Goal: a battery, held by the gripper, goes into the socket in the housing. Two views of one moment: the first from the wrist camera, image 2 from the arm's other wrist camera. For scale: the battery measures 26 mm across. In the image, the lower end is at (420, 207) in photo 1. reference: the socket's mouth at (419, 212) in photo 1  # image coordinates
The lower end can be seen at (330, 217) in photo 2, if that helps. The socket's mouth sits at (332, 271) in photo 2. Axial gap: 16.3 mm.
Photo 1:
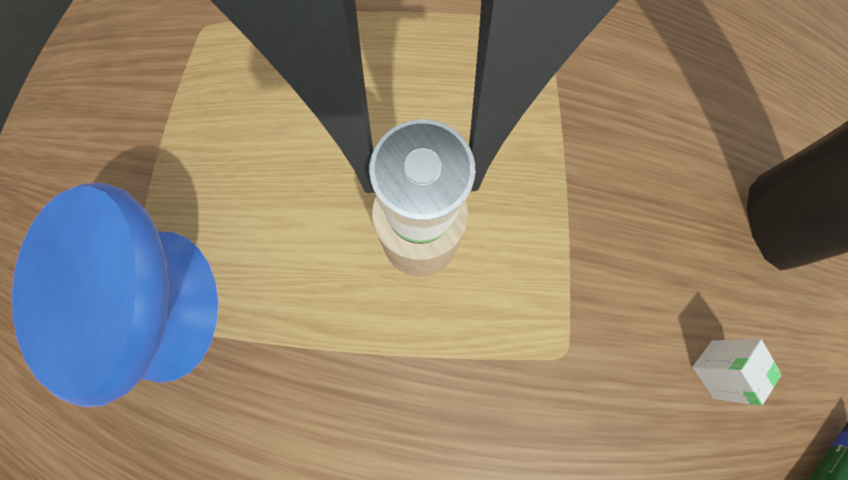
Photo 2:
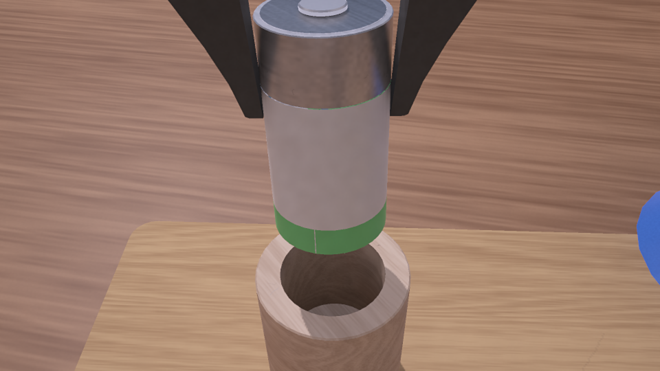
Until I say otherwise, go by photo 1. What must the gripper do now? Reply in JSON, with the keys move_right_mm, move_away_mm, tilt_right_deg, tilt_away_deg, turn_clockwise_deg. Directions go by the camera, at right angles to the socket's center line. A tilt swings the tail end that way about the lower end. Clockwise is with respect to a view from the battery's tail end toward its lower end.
{"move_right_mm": -0.2, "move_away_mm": 3.2, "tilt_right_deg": -1, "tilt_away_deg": 7, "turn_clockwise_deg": 0}
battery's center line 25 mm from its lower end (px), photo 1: (421, 191)
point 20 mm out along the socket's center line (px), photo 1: (419, 195)
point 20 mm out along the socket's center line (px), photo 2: (331, 216)
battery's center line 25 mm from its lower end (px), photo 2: (327, 126)
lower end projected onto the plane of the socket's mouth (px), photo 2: (331, 261)
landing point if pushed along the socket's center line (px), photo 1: (420, 219)
